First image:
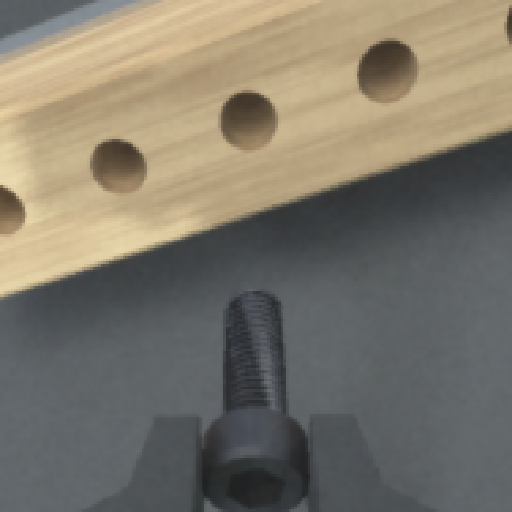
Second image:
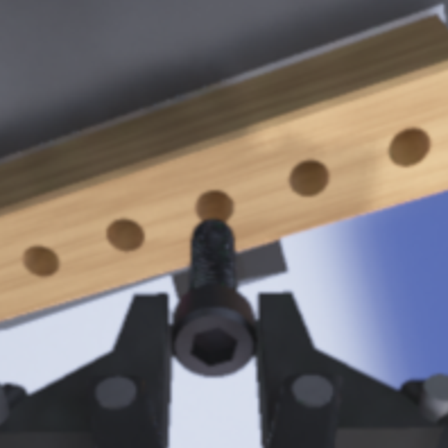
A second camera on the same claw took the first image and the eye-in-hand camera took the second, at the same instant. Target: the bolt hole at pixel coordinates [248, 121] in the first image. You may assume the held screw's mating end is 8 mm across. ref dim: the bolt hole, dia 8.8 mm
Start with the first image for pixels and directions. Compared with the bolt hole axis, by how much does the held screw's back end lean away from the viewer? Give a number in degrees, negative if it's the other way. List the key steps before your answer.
If it were straight, the held screw would be seen about 32° from end-on
It's seen about 37° from end-on
Its back end leans 37 - 32 = 5° away from the viewer, so its tip points toward the viewer
Final answer: 5

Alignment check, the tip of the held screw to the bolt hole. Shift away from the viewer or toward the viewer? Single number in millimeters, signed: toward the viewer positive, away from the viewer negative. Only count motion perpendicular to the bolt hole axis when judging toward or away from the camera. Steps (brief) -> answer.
The first image: tip at [253, 310], bolt hole at [248, 121]
The second image: tip at [212, 237], bolt hole at [214, 207]
Let g be the gap along the axis, d the offset away from the first image's camera, and s the offset to the right in the first image
s ≈ 0.7 mm
In the first image it looks 23.2 mm out along the axis: 0.36 g + 0.93 d - 0.01 s = 23.2
In the second image it looks 5.1 mm out along the axis: 0.51 g - 0.86 d - 0.02 s = 5.1
Solving: g = 31.5 mm, d = 12.7 mm
Final answer: 12.7

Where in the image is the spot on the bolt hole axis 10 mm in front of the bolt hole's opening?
[248, 150]

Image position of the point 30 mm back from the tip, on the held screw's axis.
[255, 473]

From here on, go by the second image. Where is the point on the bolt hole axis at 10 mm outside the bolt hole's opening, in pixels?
[215, 232]

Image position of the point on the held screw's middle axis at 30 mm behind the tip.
[213, 337]

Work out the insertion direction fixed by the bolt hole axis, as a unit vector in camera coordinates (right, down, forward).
[-0.02, -0.70, 0.71]

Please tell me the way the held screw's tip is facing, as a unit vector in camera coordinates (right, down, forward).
[-0.02, -0.64, 0.77]

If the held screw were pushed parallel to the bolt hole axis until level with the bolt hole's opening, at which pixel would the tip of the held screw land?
[211, 153]

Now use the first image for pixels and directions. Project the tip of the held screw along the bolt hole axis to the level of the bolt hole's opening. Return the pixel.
[253, 203]
